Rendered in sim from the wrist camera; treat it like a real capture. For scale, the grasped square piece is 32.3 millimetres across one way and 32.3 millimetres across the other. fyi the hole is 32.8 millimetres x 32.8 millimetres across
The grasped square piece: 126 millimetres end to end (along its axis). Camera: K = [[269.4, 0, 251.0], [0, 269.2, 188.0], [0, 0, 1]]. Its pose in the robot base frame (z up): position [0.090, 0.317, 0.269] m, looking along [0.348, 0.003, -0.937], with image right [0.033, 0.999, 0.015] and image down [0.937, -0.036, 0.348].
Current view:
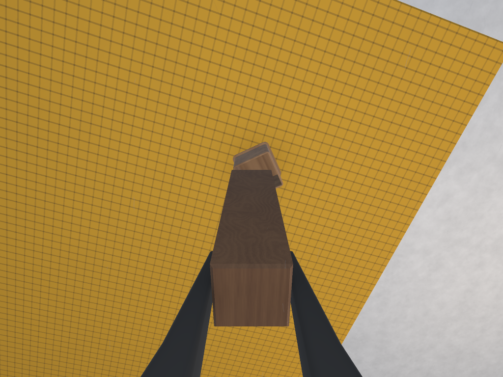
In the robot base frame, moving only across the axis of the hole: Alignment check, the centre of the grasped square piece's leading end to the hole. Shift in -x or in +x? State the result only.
-x
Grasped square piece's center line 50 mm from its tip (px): x=251, y=214
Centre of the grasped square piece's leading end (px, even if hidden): x=251, y=187
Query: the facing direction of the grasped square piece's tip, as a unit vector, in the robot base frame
[-0.01, 0.02, -1.00]
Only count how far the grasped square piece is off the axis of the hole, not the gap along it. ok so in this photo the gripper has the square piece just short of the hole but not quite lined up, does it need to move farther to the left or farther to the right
farther to the right
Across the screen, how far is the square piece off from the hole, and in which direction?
6.9 mm to the left
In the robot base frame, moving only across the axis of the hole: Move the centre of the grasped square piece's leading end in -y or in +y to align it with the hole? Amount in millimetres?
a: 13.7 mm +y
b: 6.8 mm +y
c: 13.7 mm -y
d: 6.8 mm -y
b
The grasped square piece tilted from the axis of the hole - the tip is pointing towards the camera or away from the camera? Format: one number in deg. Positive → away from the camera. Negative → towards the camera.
-1
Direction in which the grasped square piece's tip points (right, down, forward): [0.00, -0.36, 0.93]
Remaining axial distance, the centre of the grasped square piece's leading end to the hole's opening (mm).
Can't tell exactly at this size: roughly 3 to 28 mm. A closer look would help.
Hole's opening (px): x=258, y=176
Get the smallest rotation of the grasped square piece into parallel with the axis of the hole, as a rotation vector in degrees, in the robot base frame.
[-1, -1, 0]
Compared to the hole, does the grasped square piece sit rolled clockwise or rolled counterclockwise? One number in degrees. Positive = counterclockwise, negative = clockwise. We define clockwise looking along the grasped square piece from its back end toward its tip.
-25
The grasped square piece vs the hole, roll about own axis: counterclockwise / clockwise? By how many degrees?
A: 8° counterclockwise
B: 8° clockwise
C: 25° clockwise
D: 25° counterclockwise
C
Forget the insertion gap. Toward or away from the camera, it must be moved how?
Toward the camera
